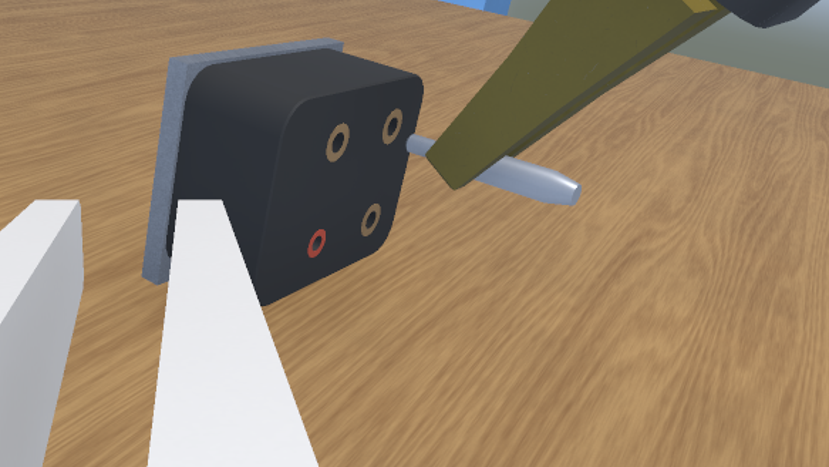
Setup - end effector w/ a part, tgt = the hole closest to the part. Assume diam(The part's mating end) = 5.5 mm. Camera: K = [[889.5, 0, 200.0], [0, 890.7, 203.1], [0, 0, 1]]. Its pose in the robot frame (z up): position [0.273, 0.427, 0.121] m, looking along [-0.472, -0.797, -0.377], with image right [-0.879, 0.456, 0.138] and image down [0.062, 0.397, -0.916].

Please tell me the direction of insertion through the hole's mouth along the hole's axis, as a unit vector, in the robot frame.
[0.37, -0.93, 0.00]
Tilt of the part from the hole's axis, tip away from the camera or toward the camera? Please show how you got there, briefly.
If it were straight, the part would be seen about 66° from end-on
It's seen about 63° from end-on
Its tail end leans 66 - 63 = 3° toward the camera, so its tip points away from the camera
Final answer: away
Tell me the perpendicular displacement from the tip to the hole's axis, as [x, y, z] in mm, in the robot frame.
[0.0, 0.0, 2.8]
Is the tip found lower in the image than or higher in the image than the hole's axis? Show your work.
Tip at [409, 142], hole at [392, 126]
Gap along the axis ≈ 6.4 mm
Pushed straight in, it lands at [390, 135]
Its miss has a component of 9.2 px down in the image
Scale that way ≈ 3.4 px/mm
Offset = 9.2 / 3.4 = 2.7 mm
Final answer: lower
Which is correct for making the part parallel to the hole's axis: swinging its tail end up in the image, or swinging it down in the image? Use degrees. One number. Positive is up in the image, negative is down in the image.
-1
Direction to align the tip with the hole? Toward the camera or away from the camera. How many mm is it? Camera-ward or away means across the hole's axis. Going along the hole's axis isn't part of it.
0.9 mm toward
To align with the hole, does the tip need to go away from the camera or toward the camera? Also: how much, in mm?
0.9 mm toward
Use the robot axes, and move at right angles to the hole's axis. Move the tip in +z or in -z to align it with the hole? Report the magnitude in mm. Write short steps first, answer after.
Move down in the image ≈ -2.7 mm, along [0.27, 0.11, -0.96]
Move away from the camera ≈ -0.9 mm, along [-0.89, -0.36, -0.29]
z: -2.7 × -0.96 + -0.9 × -0.29 = 2.9 mm
Final answer: 2.9 mm +z
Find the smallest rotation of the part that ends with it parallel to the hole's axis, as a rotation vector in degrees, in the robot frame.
[-2, -1, 3]
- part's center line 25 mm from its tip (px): [487, 166]
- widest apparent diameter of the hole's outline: 20 px
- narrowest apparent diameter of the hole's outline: 8 px
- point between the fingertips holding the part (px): [454, 167]
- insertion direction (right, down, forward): [-0.75, -0.35, 0.56]
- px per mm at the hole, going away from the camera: 1.4
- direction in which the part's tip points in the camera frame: [-0.72, -0.32, 0.62]
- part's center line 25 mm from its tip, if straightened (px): [488, 169]
